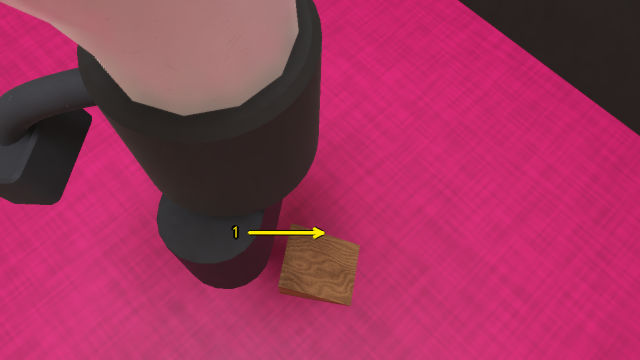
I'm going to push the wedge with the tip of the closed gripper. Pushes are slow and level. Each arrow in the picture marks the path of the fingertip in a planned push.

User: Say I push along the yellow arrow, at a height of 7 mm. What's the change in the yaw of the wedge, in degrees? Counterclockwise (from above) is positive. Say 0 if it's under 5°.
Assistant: -40
